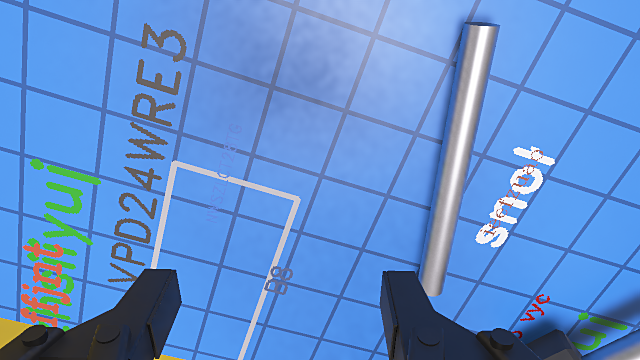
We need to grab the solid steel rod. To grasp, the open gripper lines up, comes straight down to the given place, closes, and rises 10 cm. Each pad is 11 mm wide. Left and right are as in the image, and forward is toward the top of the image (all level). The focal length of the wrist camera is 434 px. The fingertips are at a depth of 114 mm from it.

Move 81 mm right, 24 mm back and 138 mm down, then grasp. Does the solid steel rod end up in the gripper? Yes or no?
Yes

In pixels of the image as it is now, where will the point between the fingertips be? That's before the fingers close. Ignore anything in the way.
[443, 157]

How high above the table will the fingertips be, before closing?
8 mm

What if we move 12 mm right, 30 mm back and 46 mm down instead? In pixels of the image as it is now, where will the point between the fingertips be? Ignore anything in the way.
[323, 267]

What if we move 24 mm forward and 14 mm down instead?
[281, 180]
